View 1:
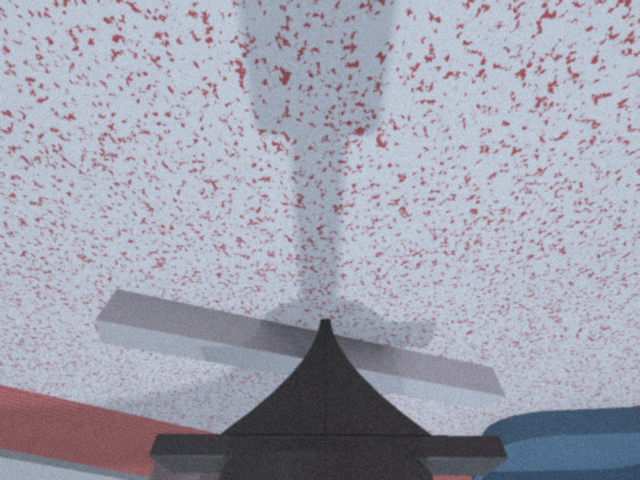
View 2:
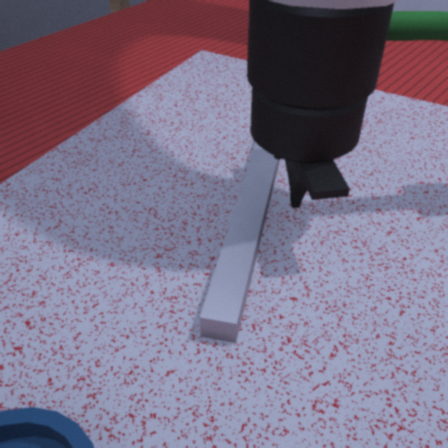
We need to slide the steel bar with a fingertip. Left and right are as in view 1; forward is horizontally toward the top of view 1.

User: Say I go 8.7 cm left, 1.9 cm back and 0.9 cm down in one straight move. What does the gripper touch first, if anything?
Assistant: The steel bar
